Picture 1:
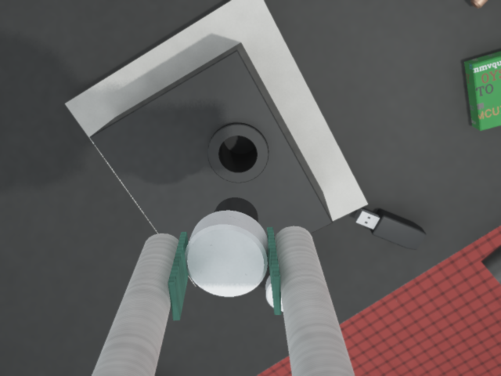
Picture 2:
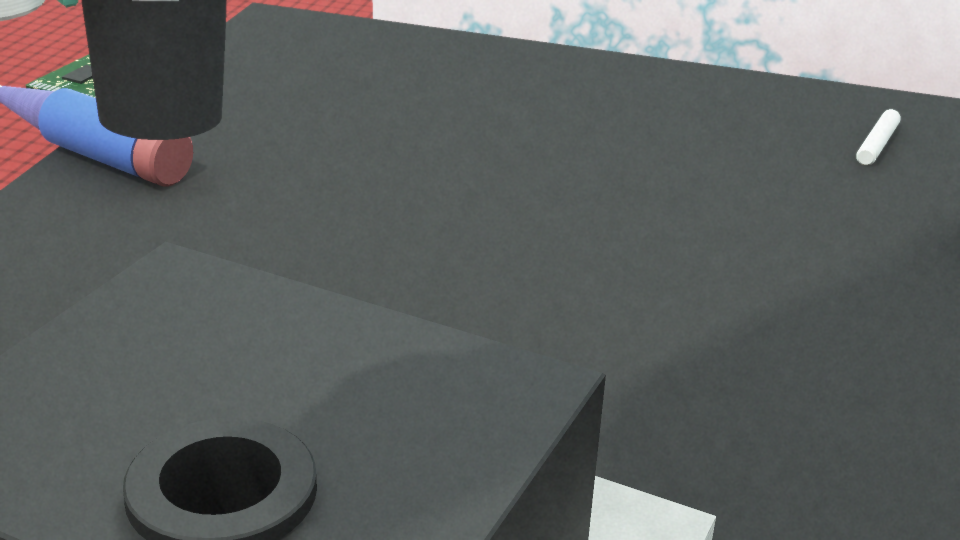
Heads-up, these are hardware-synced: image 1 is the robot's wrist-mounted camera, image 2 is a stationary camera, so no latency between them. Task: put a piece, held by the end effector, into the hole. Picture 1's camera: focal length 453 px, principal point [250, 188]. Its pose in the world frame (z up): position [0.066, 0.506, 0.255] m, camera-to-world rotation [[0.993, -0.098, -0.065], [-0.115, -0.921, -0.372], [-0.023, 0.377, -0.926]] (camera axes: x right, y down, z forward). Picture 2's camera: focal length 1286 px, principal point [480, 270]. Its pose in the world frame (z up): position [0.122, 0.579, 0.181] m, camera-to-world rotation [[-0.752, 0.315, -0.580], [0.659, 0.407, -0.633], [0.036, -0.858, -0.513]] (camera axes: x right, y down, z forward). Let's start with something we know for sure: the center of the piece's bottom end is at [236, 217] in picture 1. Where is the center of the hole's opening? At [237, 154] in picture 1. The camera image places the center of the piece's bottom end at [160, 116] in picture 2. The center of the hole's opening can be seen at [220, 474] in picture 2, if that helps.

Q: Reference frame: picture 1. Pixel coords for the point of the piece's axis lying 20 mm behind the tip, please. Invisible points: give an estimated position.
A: [229, 245]
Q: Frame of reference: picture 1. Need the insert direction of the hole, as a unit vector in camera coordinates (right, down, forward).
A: [0.02, -0.38, 0.93]
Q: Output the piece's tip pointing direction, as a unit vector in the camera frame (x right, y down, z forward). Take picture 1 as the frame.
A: [0.07, -0.38, 0.92]
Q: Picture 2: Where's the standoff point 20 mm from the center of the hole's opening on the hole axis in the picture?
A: [211, 366]
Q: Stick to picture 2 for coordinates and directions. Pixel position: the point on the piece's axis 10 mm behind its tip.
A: [157, 42]
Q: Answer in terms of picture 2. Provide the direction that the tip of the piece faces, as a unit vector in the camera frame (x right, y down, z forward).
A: [-0.07, 0.87, 0.48]
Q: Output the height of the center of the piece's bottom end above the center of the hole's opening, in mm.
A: 58
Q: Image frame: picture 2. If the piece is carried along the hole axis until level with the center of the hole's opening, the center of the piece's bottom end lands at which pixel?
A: [195, 462]
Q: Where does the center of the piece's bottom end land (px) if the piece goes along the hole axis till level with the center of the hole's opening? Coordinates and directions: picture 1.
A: [242, 163]
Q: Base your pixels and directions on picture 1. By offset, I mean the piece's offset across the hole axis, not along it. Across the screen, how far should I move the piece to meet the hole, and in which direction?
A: 3 mm to the left
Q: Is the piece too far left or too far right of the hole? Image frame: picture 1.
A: right
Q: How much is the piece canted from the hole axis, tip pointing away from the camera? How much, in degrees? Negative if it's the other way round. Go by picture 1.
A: -0.7
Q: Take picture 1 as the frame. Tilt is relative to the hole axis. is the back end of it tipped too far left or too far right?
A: left
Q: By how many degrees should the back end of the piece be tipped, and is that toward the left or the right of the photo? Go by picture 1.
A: 2.7°, toward the right.
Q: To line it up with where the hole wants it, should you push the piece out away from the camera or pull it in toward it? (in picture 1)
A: Pull in
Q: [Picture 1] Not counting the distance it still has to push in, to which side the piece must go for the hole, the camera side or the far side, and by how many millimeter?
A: To the camera side, 4 mm.
